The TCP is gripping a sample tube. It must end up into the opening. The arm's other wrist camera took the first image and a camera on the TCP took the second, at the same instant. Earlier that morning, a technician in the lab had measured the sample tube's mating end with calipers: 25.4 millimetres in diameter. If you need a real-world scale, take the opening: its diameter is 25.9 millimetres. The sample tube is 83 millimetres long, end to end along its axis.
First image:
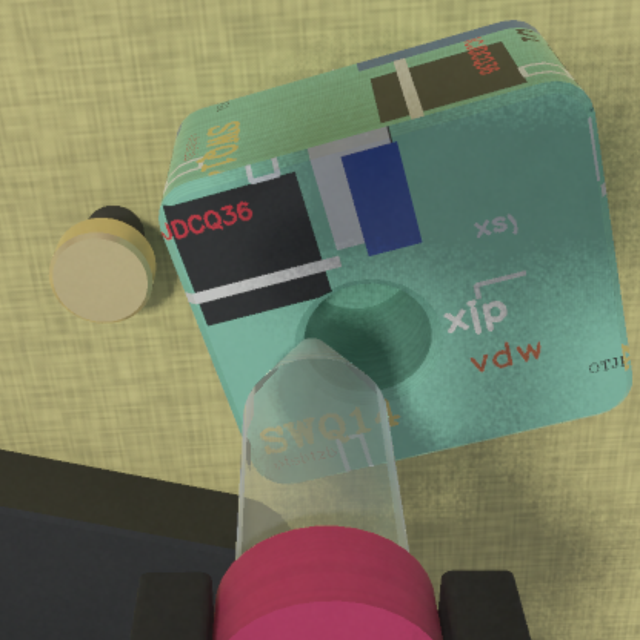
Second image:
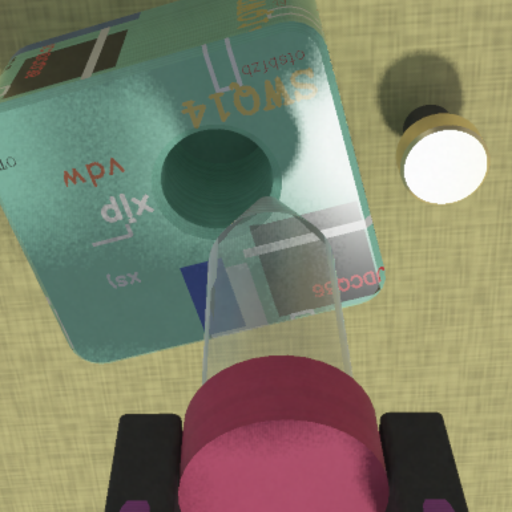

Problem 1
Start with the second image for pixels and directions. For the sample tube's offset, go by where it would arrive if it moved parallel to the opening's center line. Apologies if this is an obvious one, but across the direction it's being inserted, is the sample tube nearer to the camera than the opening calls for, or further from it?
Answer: further
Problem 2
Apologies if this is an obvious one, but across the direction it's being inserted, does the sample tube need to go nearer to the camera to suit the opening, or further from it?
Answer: nearer
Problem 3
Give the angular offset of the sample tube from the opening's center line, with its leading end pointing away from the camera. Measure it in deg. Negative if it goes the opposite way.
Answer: -1
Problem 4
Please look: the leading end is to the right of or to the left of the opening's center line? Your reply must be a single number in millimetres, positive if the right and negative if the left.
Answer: 12
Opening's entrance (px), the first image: (368,344)
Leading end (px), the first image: (311,352)
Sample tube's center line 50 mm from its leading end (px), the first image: (320,520)
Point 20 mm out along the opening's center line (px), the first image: (376,401)
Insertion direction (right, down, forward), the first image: [0.01, -0.53, 0.85]
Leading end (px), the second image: (268,208)
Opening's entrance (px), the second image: (216,184)
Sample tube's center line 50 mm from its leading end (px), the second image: (275,352)
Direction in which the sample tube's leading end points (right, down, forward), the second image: [0.01, -0.51, 0.86]
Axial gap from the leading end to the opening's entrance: 7 mm
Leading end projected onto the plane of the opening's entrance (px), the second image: (267,193)
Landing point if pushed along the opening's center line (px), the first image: (310,333)
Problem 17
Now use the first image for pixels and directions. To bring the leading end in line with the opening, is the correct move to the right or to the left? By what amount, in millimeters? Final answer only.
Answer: Right, 11 mm
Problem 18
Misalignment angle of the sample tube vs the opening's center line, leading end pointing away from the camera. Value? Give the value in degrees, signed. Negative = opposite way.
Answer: 1
